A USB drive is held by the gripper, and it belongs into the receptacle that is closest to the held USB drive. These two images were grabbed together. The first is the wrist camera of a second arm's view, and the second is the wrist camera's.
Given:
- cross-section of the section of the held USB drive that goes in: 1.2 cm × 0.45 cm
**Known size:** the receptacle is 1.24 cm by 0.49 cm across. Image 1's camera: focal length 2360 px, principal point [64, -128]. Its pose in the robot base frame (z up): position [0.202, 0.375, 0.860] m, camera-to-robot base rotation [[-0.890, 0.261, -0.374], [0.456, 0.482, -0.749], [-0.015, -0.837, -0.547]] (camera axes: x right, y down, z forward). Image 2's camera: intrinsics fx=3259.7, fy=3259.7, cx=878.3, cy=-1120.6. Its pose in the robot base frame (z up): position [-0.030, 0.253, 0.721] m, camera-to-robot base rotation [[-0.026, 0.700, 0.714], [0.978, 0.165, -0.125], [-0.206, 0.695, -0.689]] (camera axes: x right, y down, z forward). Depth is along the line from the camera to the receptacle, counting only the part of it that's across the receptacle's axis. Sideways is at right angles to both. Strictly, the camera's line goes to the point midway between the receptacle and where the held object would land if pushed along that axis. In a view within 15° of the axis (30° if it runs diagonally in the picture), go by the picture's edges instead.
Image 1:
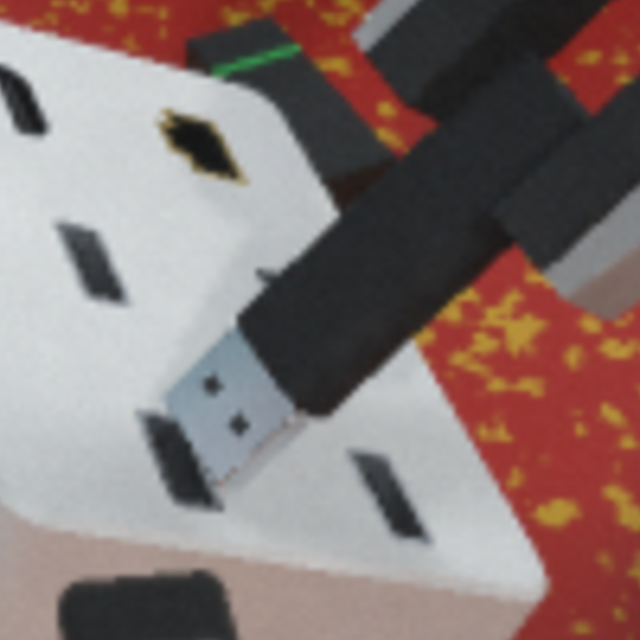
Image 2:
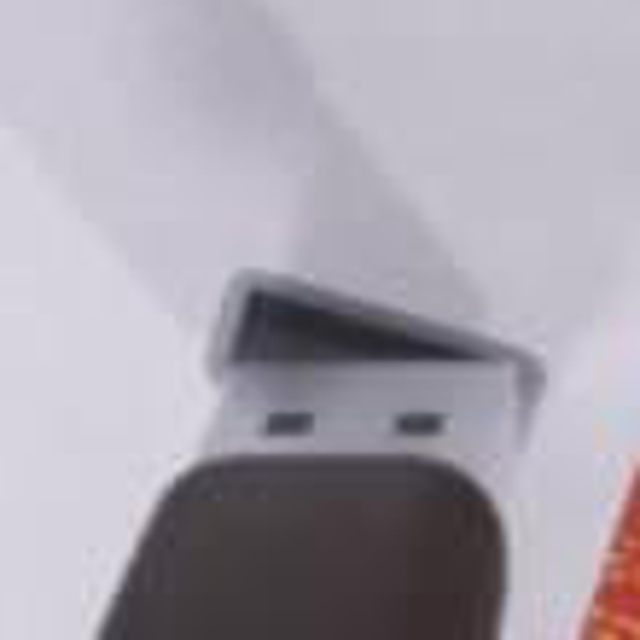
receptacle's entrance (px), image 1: [178, 459]
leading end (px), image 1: [198, 443]
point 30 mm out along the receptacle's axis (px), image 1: [318, 242]
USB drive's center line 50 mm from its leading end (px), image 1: [546, 116]
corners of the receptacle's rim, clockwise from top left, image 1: [140, 413], [178, 420], [217, 506], [177, 500]
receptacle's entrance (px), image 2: [374, 370]
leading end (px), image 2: [375, 414]
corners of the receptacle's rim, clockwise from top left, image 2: [249, 284], [527, 368], [498, 455], [223, 372]
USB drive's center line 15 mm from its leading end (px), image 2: [313, 603]
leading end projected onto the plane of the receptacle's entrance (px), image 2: [391, 362]
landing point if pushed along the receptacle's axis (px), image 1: [185, 464]
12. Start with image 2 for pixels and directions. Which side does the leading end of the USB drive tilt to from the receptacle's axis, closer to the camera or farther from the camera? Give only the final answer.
farther
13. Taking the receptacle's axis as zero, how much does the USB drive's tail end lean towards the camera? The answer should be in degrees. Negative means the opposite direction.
17.7
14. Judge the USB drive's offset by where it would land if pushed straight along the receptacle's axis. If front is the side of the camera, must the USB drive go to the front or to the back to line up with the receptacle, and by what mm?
To the back, 0.6 mm.
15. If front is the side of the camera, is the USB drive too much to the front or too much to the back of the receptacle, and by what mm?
Too much to the front, 0.6 mm.
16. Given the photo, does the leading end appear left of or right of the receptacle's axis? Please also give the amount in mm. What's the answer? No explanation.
right, 0.6 mm
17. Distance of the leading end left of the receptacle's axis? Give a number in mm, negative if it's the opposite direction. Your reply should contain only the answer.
-0.6
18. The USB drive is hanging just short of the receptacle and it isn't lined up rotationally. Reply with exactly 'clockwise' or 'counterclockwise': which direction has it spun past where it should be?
counterclockwise
